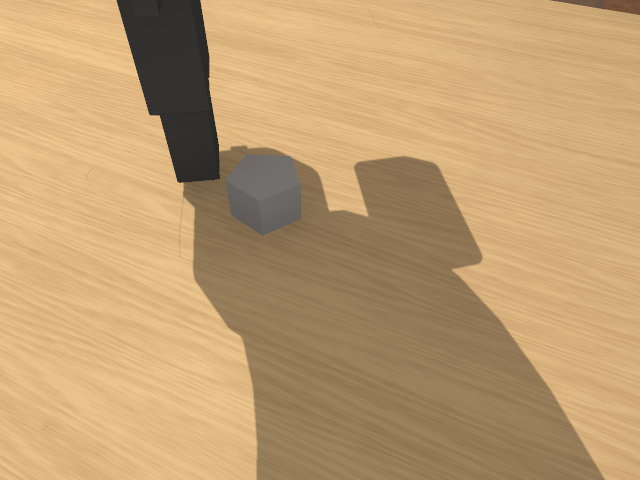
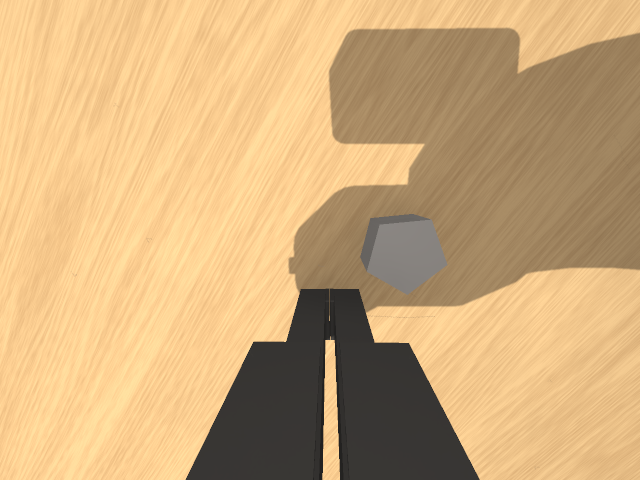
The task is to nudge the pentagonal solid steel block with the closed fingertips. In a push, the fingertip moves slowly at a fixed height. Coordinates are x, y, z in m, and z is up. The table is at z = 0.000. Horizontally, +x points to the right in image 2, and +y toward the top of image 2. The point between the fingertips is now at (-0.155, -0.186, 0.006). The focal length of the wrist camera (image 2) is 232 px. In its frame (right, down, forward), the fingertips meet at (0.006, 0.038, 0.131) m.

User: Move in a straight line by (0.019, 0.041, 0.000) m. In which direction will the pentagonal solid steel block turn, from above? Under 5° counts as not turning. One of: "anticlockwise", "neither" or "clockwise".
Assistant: clockwise

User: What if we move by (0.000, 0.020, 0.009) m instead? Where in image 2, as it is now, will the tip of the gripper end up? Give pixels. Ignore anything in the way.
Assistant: (330, 278)

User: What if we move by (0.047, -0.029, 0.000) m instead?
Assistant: (409, 352)
